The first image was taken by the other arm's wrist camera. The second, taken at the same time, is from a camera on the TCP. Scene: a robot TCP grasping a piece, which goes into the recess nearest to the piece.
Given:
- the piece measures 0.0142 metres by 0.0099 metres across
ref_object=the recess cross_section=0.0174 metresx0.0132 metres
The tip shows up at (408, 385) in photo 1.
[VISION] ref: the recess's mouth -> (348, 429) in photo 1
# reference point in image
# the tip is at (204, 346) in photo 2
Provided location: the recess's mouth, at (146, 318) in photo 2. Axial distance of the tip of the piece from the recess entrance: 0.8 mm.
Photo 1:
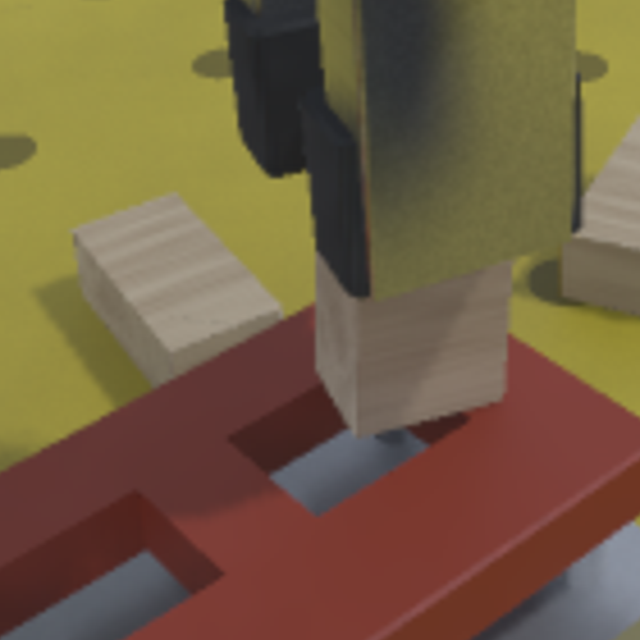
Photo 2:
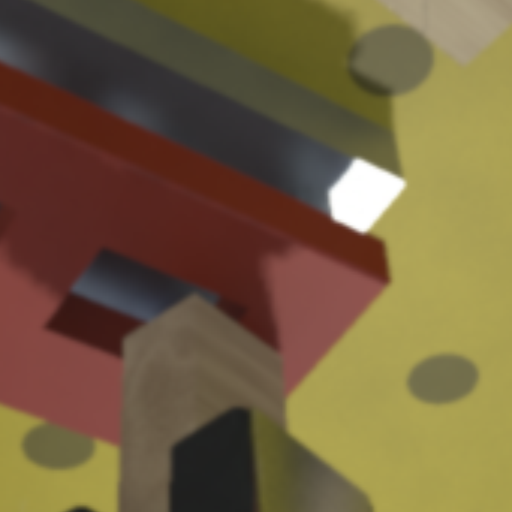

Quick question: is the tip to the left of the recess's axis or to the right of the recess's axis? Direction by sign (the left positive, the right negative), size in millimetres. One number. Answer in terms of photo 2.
-6.2

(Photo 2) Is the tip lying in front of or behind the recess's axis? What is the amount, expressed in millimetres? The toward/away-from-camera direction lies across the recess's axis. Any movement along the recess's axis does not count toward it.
Behind, 3.4 mm

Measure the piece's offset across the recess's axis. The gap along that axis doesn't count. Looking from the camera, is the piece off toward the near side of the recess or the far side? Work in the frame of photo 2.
Far side

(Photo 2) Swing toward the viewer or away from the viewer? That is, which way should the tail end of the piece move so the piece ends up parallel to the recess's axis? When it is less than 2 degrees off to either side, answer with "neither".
Toward

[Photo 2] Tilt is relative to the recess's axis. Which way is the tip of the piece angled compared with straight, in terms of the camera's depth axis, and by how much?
Toward the camera, 4.0°

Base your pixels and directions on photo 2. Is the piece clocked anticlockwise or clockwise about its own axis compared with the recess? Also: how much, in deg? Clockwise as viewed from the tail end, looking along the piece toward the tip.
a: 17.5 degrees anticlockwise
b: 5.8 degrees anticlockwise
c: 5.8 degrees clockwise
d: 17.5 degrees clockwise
d

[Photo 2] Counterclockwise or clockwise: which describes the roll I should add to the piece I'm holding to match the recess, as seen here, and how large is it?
Counterclockwise, 17.5°.
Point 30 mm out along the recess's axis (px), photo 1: (325, 138)
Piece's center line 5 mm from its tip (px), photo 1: (410, 341)
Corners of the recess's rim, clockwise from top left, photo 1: (224, 438), (376, 351), (471, 420), (317, 517)
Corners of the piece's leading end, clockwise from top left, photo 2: (124, 336), (194, 291), (282, 355), (213, 396)
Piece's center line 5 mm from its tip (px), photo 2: (205, 383)
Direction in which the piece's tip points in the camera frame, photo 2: [-0.11, -0.63, 0.77]
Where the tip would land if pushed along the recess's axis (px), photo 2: (204, 341)
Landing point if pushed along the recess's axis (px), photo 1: (408, 392)

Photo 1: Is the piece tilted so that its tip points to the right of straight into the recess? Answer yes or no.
no

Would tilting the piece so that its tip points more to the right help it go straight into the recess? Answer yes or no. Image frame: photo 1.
yes
